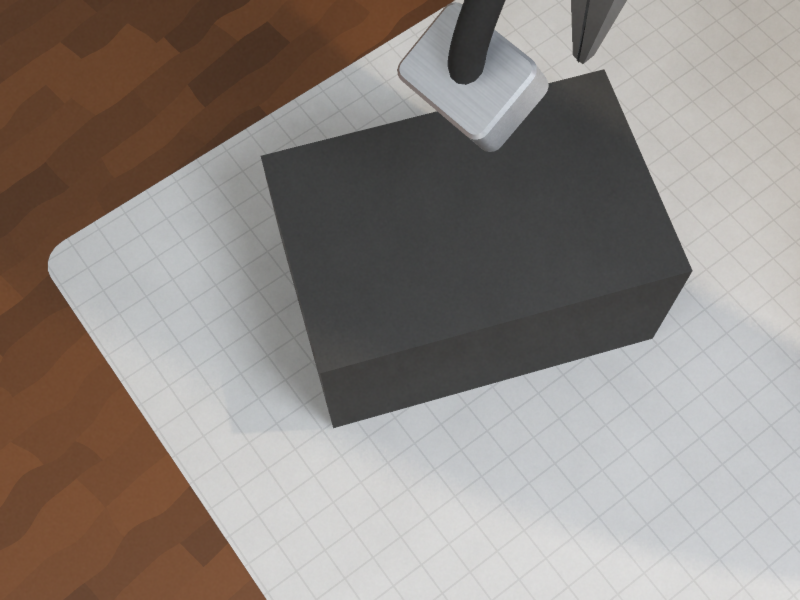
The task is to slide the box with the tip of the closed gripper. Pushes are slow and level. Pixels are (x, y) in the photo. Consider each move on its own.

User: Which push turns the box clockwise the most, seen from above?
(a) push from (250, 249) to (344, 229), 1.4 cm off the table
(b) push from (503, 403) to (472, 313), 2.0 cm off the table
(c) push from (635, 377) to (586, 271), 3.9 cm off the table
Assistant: (a)
